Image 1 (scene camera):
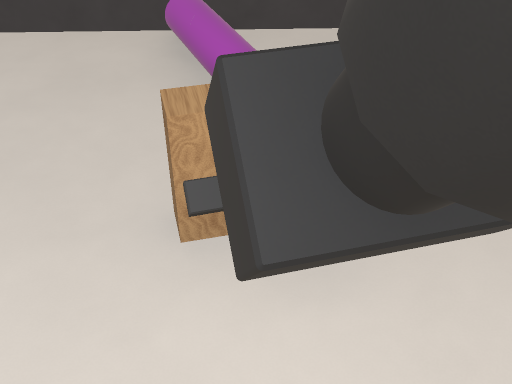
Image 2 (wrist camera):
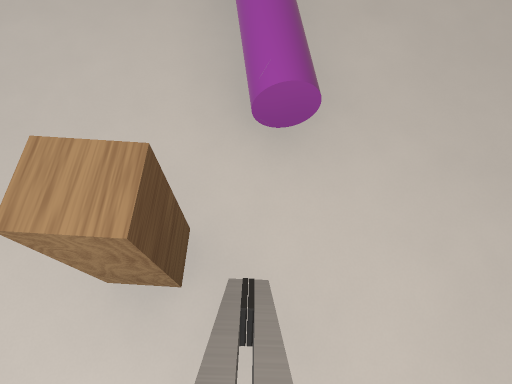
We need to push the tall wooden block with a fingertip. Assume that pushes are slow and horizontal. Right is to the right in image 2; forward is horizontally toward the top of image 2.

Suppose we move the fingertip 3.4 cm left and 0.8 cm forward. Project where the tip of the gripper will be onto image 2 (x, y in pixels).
(154, 272)

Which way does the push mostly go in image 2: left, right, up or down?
left

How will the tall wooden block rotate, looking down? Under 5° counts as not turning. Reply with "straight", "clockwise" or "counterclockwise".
clockwise

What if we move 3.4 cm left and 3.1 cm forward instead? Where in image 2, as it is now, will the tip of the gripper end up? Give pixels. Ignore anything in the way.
(161, 212)

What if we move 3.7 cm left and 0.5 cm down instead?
(147, 296)

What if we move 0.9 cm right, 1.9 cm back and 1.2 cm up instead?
(279, 355)

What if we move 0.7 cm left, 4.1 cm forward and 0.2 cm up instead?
(231, 188)
